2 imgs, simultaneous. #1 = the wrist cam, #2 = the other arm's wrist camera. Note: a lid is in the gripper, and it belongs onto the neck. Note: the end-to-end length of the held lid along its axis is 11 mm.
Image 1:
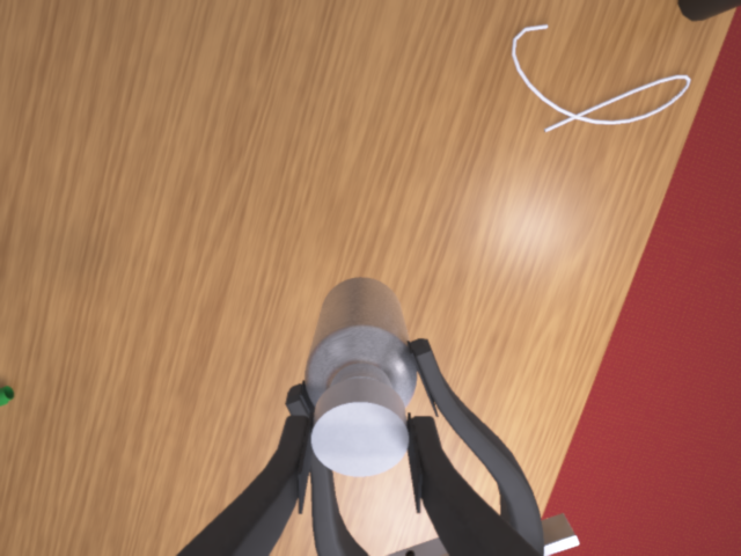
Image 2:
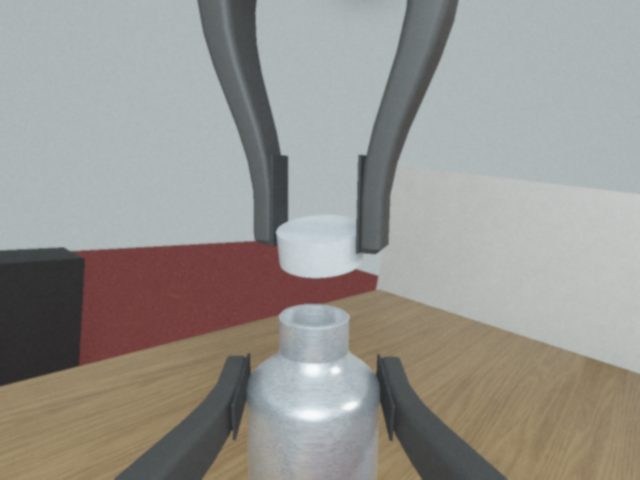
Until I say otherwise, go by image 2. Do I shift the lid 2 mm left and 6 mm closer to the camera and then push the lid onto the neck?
No. Swing the lid's back end 4° right and 11° farther from the camera, pivoting on its leading end. Then make that move, and slide it straight on.
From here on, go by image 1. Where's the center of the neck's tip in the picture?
(360, 407)
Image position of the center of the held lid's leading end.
(360, 414)
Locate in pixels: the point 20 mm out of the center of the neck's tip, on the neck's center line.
(360, 438)
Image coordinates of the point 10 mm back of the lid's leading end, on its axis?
(360, 437)
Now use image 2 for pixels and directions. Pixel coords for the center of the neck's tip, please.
(314, 314)
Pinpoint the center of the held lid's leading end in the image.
(321, 259)
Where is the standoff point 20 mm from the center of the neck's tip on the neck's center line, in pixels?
(314, 256)
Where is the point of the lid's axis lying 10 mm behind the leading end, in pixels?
(319, 232)
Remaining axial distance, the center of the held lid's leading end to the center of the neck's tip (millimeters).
18 mm
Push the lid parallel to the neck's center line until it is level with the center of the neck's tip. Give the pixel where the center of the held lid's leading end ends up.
(321, 308)
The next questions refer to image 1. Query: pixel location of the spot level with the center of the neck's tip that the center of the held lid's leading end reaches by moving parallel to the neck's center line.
(360, 389)
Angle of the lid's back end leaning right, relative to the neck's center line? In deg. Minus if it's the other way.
0
